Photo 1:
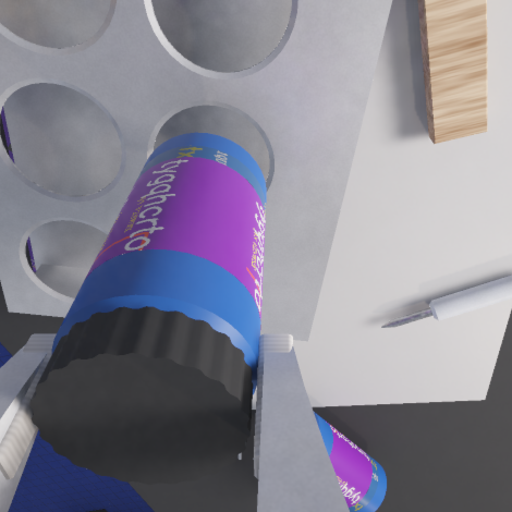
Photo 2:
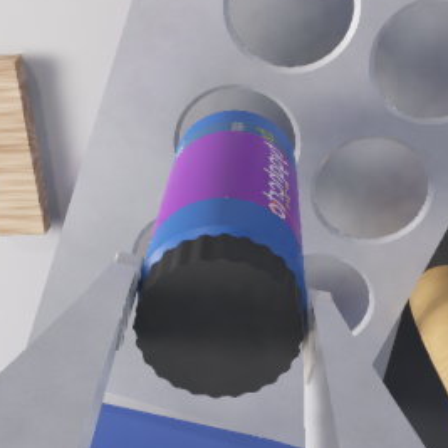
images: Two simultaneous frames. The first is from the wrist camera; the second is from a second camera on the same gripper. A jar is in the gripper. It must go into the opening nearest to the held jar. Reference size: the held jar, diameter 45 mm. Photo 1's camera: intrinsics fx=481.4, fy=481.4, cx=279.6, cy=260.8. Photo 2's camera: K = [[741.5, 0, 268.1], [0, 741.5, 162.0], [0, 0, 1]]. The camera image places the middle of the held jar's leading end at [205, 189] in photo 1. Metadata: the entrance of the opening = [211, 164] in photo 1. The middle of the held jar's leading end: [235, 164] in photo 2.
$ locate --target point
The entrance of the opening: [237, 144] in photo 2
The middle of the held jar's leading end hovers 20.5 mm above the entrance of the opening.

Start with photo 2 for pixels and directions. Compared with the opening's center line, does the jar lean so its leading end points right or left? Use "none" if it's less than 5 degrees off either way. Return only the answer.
none
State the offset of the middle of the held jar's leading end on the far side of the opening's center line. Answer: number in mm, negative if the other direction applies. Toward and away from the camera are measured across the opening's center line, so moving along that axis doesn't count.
-1
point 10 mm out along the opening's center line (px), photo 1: [208, 175]
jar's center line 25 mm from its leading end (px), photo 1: [195, 226]
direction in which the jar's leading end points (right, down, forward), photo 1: [0.00, -0.59, 0.81]
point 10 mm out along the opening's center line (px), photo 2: [236, 154]
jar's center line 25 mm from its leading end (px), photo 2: [232, 195]
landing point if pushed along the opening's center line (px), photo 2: [237, 143]
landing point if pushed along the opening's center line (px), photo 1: [211, 165]
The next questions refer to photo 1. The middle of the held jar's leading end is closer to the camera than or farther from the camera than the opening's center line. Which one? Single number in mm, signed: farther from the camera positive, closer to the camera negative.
+1
